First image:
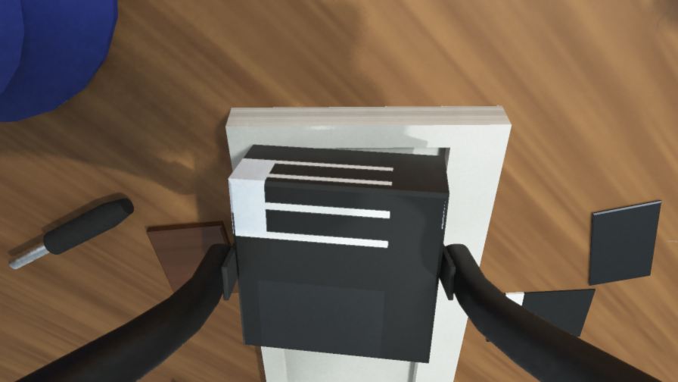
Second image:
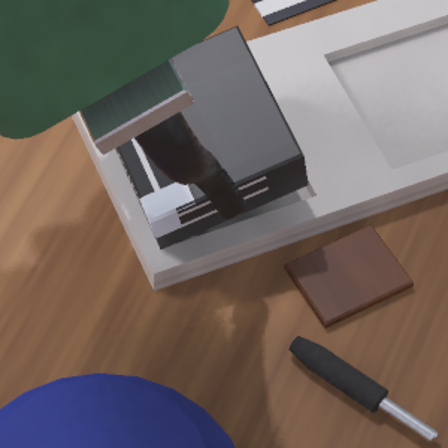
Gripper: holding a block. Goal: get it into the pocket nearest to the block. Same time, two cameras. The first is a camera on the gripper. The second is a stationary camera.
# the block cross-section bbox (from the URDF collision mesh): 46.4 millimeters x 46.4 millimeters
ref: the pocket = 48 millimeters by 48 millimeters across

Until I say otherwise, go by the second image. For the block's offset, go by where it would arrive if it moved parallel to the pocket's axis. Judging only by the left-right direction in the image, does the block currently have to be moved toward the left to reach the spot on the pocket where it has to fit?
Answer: No
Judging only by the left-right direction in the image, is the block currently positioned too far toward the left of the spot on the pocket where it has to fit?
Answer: Yes
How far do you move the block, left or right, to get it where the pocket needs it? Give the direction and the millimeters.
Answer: 1.8 mm right
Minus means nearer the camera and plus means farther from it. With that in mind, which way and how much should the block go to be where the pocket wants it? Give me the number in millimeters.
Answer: +3.1 mm
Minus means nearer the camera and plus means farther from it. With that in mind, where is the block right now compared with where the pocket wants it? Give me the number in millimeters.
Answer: -3.1 mm
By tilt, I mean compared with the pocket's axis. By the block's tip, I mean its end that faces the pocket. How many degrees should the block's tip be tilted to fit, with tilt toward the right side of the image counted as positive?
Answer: -7°
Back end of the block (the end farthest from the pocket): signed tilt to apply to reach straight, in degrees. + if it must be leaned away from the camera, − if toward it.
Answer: 11°
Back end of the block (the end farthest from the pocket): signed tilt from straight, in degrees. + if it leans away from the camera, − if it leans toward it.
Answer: -11°
